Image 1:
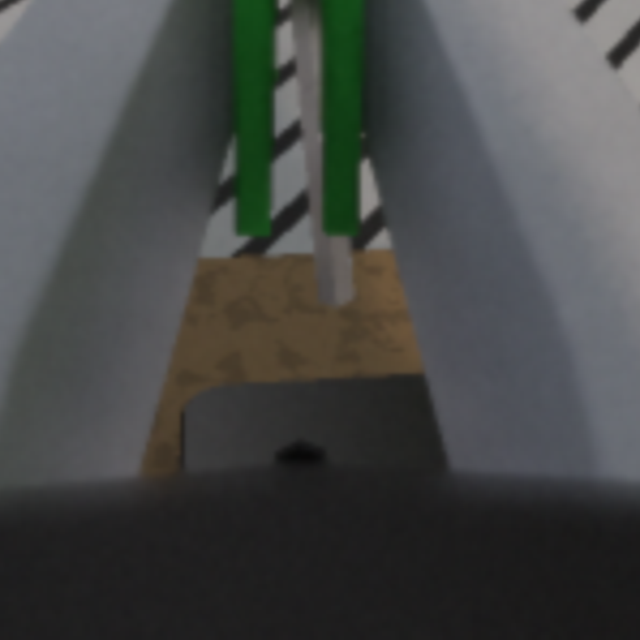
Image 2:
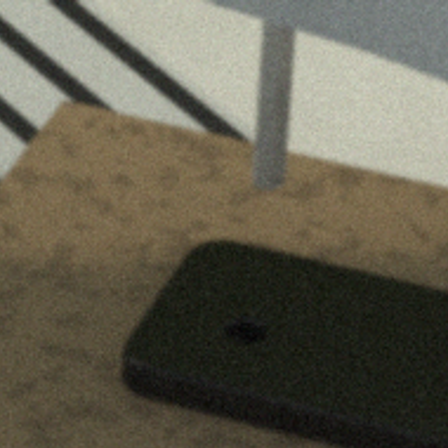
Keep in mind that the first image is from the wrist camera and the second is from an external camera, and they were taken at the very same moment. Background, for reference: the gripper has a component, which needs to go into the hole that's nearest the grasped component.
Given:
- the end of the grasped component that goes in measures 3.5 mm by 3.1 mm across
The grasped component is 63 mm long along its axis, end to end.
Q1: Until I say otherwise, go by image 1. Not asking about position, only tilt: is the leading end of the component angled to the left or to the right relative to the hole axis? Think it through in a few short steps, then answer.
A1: Leading end at (336, 295)
20 mm back along its center line: (316, 85)
If it were straight, that would be at (339, 83)
The difference has a component of 22.7 px to the left
At about 11.93 px/mm, that's 22.7 / 11.93 = 1.9 mm
Its rear end leans asin(1.9 / 20) = 5° that way, so its leading end points to the right
So: right
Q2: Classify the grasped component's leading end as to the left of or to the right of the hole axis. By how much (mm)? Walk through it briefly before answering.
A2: Leading end at (336, 295), hole at (301, 461)
Gap along the axis ≈ 16.0 mm
Pushed straight in, it lands at (334, 457)
Its miss has a component of 33.0 px to the right
Scale that way ≈ 11.37 px/mm
Offset = 33.0 / 11.37 = 2.9 mm
So: right, 2.9 mm
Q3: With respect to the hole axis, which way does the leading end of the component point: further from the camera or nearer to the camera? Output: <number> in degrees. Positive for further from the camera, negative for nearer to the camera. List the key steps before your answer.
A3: If it were straight, the component would be seen about 55° from end-on
It's seen about 54° from end-on
Its rear end leans 55 - 54 = 1° nearer to the camera, so its leading end points further from the camera
So: 1
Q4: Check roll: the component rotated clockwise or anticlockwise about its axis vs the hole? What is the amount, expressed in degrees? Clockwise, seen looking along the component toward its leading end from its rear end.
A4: clockwise, 4 degrees
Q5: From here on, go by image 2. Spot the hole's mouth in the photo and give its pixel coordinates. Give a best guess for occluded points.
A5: (247, 330)
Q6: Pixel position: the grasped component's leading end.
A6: (268, 182)
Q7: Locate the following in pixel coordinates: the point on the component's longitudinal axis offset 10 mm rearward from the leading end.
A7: (274, 101)
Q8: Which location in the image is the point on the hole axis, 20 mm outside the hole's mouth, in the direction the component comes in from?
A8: (264, 163)
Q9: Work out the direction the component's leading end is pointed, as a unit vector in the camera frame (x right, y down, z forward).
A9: [0.07, 0.68, 0.73]
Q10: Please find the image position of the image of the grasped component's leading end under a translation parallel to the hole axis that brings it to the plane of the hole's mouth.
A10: (255, 315)
